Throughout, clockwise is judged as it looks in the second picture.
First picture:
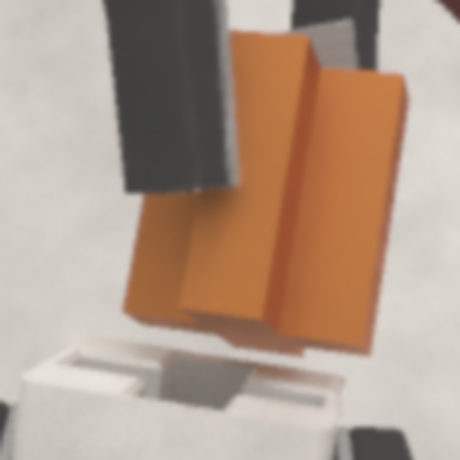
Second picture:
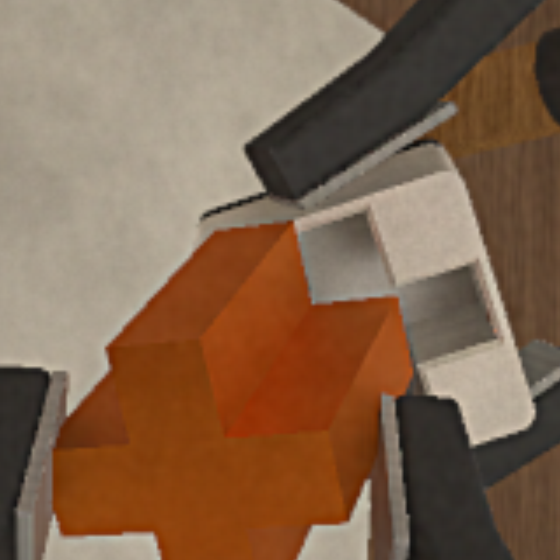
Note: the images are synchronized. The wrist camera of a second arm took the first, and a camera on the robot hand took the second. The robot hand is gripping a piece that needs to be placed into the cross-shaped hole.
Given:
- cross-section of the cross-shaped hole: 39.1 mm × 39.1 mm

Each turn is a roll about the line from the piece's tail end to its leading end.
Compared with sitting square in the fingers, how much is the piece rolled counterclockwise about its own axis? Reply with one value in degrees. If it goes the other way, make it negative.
17
